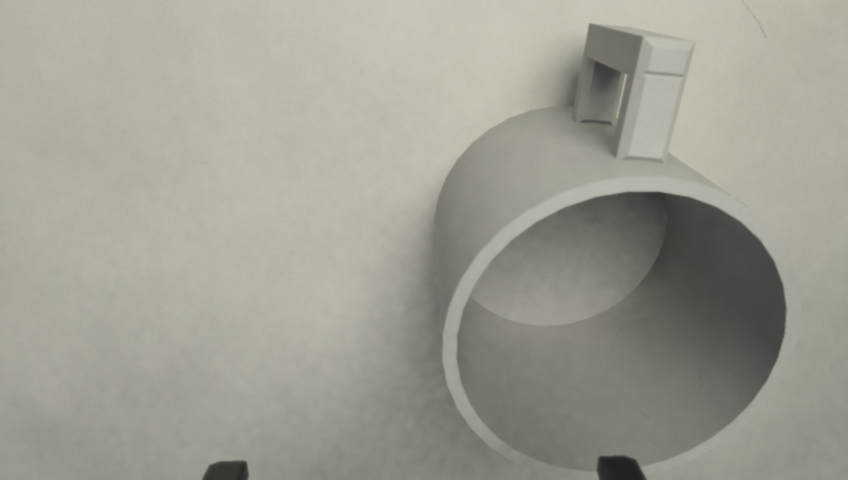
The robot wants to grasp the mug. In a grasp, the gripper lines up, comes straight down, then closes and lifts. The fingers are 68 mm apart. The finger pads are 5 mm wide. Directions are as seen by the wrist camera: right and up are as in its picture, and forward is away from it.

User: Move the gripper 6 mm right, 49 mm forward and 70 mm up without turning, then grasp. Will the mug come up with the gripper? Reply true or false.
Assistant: false

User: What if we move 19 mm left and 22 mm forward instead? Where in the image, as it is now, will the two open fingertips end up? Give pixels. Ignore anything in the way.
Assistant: (194, 432) and (489, 429)

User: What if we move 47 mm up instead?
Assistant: (248, 224) and (597, 221)

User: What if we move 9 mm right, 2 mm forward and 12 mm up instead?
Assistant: (293, 404) and (638, 400)

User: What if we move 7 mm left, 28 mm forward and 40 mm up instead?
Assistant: (252, 259) and (534, 256)
